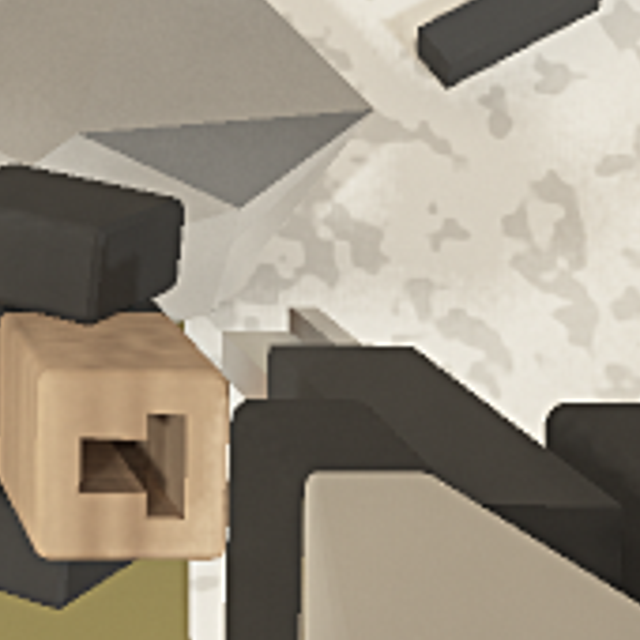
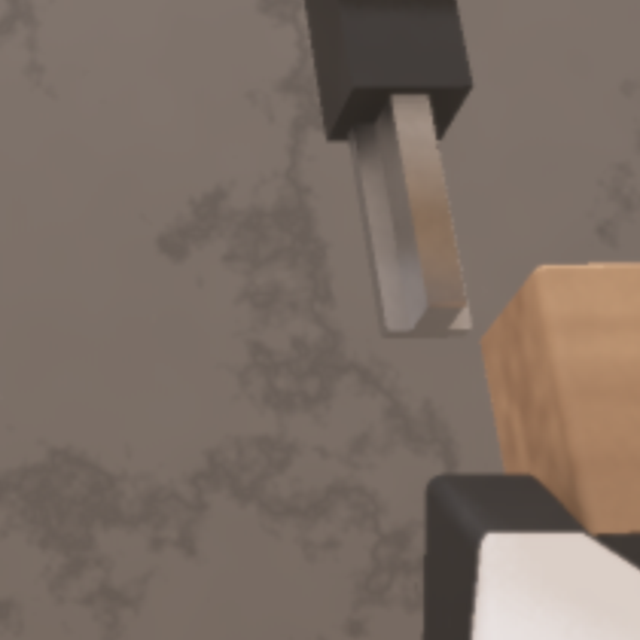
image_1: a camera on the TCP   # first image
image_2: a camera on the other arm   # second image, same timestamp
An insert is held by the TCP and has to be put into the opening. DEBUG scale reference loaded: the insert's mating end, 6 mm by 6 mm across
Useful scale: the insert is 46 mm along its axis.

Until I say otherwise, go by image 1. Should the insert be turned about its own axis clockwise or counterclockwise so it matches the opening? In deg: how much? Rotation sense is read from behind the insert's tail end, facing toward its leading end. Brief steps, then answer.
Across its leading end, its midline runs from x=266, y=397 to x=268, y=305
Matched to the opening, that would run from x=266, y=397 to x=268, y=305
So it's rolled about 0°
=> 0°

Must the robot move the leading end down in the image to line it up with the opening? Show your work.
Leading end at x=267, y=351, opening at x=133, y=467
Gap along the axis ≈ 2.0 mm
Pushed straight in, it lands at x=259, y=344
Its miss has a component of 123.4 px up in the image
Scale that way ≈ 15.22 px/mm
Offset = 123.4 / 15.22 = 8.1 mm
=> yes

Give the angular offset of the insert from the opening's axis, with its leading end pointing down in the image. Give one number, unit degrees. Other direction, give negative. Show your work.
Leading end at x=267, y=351
10 mm back along its center line: x=310, y=391
If it were straight, that would be at x=310, y=391
The difference has a component of 0.0 px down in the image
At about 16.46 px/mm, that's 0.0 / 16.46 = 0.0 mm
Its tail end leans asin(0.0 / 10) = 0° that way
=> 0
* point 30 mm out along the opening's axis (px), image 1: x=248, y=629
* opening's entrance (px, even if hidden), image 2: x=597, y=300
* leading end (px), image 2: x=435, y=322
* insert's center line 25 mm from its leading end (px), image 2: x=379, y=7
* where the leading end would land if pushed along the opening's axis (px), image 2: x=440, y=349

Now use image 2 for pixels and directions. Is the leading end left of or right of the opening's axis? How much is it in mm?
left, 10.5 mm
